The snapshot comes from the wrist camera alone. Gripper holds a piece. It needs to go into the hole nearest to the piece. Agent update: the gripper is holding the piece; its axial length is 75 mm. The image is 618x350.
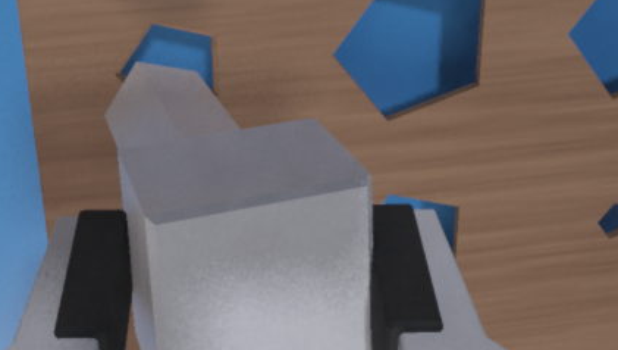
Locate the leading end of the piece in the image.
(156, 106)
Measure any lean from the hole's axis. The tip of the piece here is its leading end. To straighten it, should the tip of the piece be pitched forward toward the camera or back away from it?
The tip should be pitched forward toward the camera.
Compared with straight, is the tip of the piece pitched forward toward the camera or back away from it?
The tip is pitched back away from the camera.
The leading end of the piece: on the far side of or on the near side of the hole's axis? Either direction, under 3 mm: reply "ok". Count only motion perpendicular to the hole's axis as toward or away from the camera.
ok
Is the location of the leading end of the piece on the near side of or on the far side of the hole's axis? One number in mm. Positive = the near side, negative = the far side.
-1.9
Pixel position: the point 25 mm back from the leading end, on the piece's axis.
(183, 154)
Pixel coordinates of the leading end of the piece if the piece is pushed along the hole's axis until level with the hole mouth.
(152, 80)
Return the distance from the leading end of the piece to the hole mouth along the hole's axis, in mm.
12.0 mm
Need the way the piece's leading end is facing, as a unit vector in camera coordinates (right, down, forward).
[-0.26, -0.25, 0.93]
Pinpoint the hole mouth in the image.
(171, 69)
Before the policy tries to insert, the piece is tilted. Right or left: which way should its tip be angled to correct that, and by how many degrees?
Right, 9 degrees
